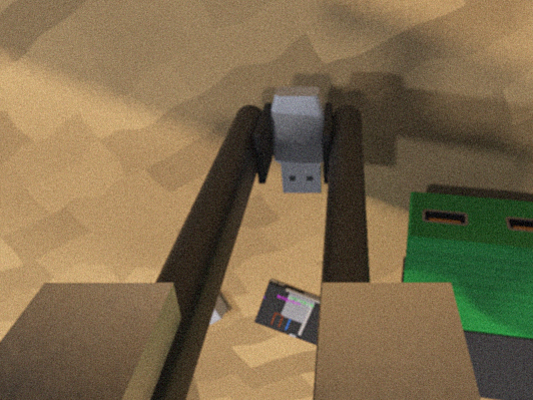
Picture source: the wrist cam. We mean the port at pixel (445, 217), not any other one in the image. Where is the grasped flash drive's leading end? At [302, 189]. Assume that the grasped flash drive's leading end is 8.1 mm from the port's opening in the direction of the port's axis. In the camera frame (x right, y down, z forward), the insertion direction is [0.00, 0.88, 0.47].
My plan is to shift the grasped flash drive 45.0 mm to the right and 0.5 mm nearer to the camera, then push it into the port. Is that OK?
No. Roll the grasped flash drive 9° clockwise, as seen from its back end. Then make that move, and guide it straight in.
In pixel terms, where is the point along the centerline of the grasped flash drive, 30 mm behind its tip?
[297, 101]
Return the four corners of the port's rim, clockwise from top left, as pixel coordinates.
[425, 210], [464, 214], [465, 224], [424, 220]
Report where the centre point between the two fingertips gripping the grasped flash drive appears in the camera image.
[300, 125]
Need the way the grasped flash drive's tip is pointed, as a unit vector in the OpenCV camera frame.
[0.00, 0.88, 0.47]
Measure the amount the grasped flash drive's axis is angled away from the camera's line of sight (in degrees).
56°
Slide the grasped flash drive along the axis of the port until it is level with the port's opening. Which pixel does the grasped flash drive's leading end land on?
[303, 210]
